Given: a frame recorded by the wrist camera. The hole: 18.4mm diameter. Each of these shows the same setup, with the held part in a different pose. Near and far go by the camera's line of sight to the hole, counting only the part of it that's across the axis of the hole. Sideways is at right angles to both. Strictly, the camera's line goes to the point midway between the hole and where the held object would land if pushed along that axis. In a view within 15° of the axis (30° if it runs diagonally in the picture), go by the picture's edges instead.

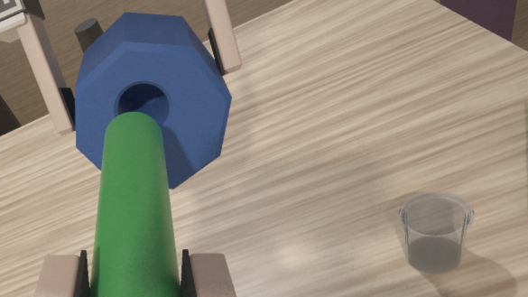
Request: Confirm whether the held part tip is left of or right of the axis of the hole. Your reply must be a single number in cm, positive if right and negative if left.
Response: -0.36

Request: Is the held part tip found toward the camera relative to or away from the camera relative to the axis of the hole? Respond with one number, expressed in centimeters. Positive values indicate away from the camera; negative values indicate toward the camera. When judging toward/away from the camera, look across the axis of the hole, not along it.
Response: -0.08

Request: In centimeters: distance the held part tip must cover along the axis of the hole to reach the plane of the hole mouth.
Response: 2.31 cm

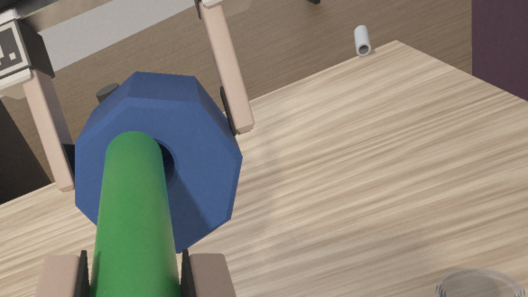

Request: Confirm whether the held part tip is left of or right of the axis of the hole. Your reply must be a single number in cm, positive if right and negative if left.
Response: -0.48

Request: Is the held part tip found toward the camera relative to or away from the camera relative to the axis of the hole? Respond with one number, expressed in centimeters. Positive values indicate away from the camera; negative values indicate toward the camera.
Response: -0.40

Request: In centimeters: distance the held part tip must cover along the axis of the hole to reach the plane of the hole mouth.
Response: 0.22 cm

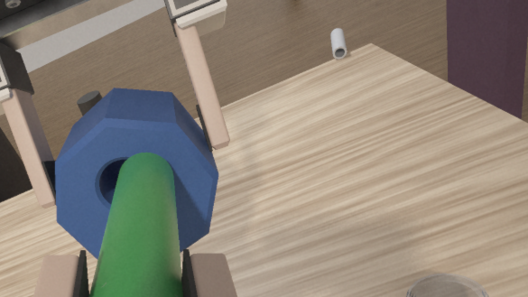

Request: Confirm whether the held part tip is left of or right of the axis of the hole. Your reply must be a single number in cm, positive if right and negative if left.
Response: +0.65

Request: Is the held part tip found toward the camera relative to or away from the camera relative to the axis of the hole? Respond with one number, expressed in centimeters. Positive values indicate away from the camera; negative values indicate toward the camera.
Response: -0.45

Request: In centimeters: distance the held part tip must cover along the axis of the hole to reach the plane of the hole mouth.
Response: 0.23 cm

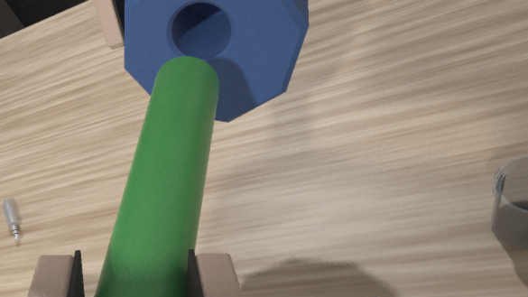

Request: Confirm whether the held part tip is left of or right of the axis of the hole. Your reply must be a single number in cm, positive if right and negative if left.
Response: -0.08

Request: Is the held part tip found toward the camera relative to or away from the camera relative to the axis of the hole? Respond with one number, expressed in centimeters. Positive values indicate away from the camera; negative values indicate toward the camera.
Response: +0.19

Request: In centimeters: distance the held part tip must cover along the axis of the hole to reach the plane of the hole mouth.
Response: 2.23 cm

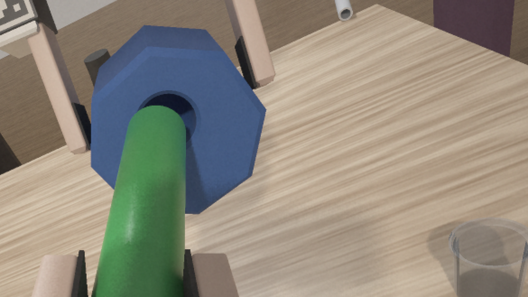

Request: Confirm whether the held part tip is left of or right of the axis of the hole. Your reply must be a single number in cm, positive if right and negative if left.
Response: -0.38

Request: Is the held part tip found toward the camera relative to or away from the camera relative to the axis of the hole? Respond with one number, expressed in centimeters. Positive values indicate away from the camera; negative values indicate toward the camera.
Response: +0.04

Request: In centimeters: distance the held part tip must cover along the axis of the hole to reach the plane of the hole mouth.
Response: 0.39 cm

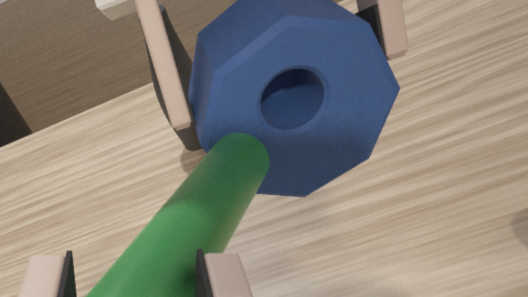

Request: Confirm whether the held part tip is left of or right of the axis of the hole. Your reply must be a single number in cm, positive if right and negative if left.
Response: -2.08

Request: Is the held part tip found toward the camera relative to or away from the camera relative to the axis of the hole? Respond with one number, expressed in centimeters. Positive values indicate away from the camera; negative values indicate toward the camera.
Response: +0.63

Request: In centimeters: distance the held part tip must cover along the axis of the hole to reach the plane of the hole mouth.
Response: 0.37 cm
